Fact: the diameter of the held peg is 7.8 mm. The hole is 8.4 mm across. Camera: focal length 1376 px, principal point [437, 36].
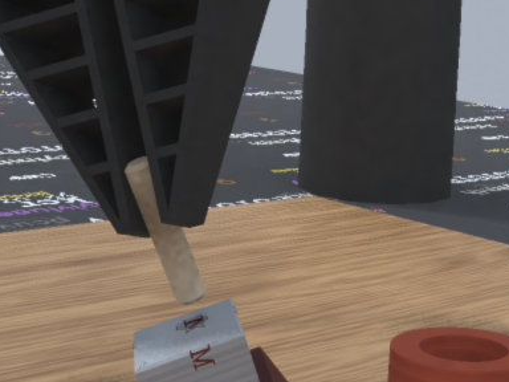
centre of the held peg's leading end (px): [193, 299]
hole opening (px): [191, 322]
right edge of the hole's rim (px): [208, 316]
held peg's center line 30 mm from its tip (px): [150, 191]
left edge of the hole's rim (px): [175, 328]
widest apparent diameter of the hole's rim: 35 px
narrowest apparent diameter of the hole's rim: 10 px
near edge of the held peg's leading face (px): [194, 302]
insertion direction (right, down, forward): [0.27, 0.95, 0.14]
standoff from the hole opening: 3.0 mm
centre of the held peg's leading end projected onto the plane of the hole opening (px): [196, 310]
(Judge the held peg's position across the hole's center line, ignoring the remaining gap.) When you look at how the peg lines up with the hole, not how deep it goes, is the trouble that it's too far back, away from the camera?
Yes
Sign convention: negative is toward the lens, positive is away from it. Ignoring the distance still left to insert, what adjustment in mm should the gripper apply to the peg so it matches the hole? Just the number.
-8.8
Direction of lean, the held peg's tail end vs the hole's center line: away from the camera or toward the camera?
toward
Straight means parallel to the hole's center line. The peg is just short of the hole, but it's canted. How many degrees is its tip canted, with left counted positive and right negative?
-3°
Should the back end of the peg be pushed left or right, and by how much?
Right, 3°
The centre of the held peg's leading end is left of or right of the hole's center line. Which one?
right
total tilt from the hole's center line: 6°
